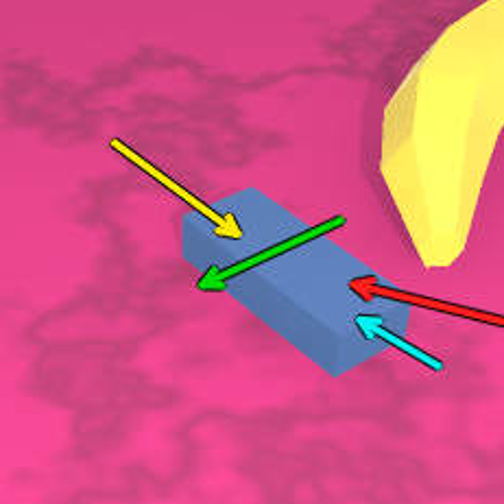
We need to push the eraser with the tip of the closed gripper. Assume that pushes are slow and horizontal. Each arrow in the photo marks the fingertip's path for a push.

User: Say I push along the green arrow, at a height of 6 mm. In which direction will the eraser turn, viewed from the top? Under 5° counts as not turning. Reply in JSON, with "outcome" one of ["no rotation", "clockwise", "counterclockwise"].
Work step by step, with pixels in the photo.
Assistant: The push goes from (341, 220) to (202, 284).
In the photo, it goes mostly left.
The center of mass is at (290, 275).
The push's line passes above the center of mass.
Pushing left, above the center of mass, turns it counterclockwise.
Answer: {"outcome": "counterclockwise"}
